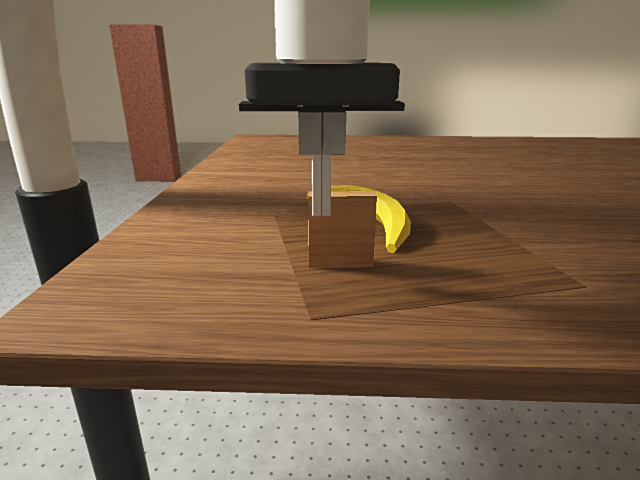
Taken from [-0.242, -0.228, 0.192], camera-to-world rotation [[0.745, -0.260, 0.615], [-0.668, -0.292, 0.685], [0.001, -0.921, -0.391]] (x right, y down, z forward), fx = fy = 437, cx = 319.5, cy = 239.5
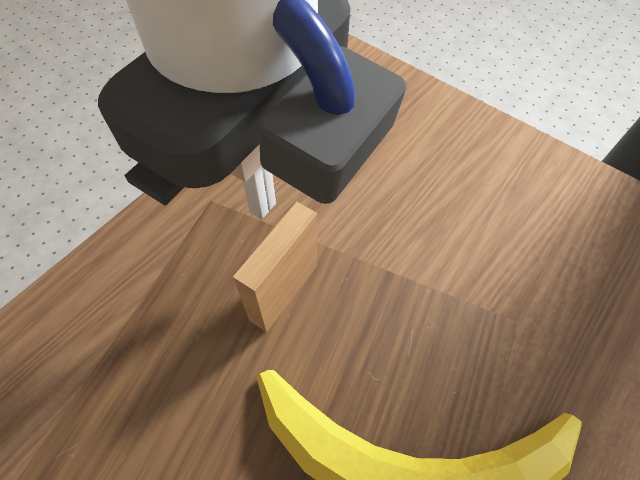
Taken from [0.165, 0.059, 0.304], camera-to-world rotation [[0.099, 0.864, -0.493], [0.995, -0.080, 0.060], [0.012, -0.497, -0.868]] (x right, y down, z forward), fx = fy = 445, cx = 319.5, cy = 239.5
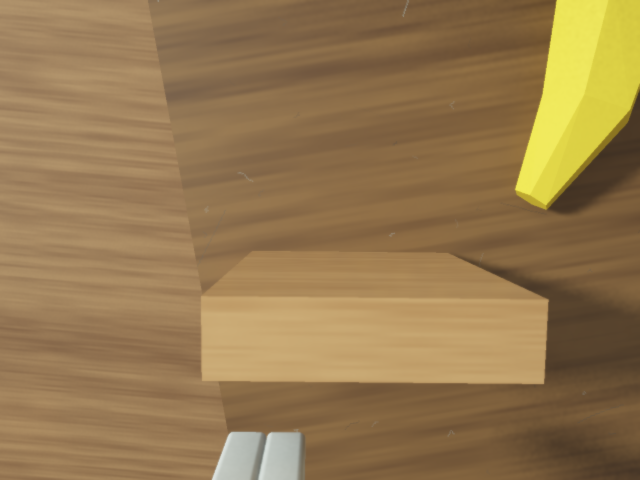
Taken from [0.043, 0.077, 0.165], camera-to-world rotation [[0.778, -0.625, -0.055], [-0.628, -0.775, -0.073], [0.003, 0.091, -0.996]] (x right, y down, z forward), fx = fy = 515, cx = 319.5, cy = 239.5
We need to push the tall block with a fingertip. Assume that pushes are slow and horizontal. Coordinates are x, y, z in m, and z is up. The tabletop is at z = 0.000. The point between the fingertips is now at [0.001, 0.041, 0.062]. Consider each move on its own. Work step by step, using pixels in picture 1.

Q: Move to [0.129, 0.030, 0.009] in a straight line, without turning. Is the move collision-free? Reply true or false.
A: Path of the gripper's tip: [321, 215] to [414, 236]
Height above the table: 0.062 m to 0.009 m
After 0.028 m, a finger hits the tall block at [336, 217].
Answer: false

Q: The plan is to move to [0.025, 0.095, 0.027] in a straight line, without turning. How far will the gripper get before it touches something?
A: Path of the gripper's tip: [321, 215] to [303, 228]
Height above the table: 0.062 m to 0.027 m
After 0.018 m, a finger hits the tall block at [308, 215].
Answer: About 0.018 m

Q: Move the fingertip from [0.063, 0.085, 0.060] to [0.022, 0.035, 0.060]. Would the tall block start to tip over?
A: Center of mass: [341, 230]
Path: [337, 193] to [342, 213]
The push is 0.060 m up, and the edge of the base is 0.008 m past the center of mass.
Tipping takes table friction over about 0.1, and most tables have more.
Answer: Yes.

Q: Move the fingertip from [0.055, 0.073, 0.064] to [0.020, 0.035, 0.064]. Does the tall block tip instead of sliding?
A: Center of mass: [341, 230]
Path: [340, 193] to [341, 209]
The push is 0.064 m up, and the edge of the base is 0.008 m past the center of mass.
Tipping takes table friction over about 0.1, and most tables have more.
Answer: Yes.
